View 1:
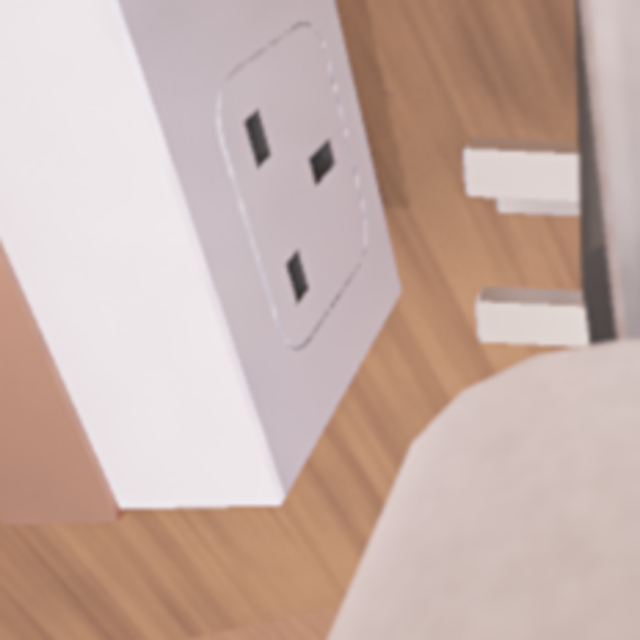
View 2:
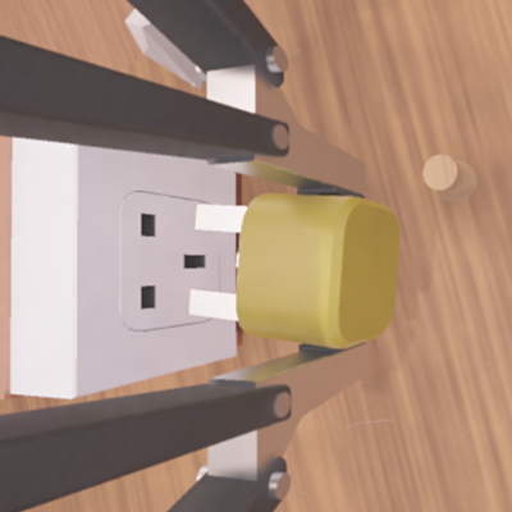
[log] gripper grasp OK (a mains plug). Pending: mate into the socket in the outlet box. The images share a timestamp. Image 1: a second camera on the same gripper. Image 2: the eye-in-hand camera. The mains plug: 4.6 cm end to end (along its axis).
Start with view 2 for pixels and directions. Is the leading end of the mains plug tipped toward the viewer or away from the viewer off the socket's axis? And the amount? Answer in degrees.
0.4° away
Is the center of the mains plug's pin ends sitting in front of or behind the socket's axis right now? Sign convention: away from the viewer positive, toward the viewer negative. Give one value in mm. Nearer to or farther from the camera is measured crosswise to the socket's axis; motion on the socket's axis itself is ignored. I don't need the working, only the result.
-11.6
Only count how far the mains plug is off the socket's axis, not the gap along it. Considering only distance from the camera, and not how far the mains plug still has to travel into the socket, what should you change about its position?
Move it farther from the camera
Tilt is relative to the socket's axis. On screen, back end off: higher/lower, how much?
Lower, 5.3°
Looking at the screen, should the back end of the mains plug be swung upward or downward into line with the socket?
upward
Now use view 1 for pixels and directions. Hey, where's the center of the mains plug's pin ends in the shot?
[489, 210]
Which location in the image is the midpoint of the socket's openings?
[304, 182]
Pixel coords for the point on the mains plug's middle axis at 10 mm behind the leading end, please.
[561, 213]
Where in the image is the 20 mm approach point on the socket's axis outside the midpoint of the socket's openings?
[435, 177]
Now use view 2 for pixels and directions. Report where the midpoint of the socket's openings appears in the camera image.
[175, 261]
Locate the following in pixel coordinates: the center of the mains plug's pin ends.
[226, 259]
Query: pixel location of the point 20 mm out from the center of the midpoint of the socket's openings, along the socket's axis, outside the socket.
[226, 260]
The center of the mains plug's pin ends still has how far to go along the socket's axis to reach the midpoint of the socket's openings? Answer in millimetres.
30.8 mm
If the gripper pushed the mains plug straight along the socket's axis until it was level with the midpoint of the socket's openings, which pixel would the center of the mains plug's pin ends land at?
[141, 261]
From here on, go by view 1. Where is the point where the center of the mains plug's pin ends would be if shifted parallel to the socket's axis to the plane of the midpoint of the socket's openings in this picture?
[272, 218]
